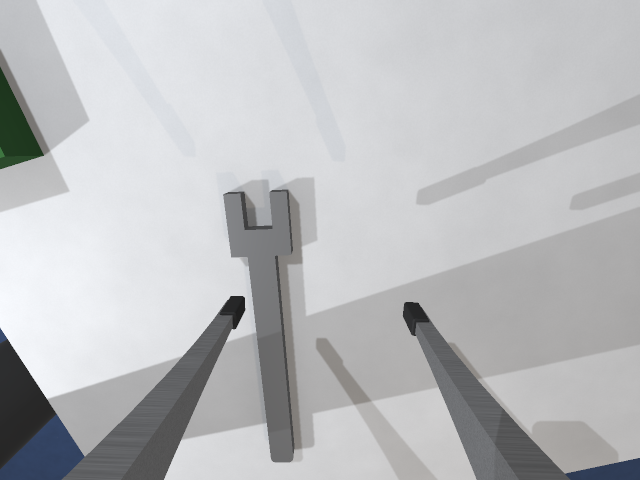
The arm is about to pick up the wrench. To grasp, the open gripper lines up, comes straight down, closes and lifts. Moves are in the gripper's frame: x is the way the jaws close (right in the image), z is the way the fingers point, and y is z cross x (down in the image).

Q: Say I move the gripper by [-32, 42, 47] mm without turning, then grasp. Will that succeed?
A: Yes.

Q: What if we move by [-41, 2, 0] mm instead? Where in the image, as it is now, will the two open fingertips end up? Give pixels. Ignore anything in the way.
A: [150, 305] and [307, 310]

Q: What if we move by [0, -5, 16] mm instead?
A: [253, 278] and [396, 283]

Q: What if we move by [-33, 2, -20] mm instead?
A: [143, 330] and [325, 336]

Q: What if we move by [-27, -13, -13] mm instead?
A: [166, 284] and [344, 290]

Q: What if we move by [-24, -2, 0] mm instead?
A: [190, 298] and [348, 303]

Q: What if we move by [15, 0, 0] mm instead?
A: [280, 304] and [438, 310]

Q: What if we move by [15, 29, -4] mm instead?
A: [278, 369] and [431, 374]
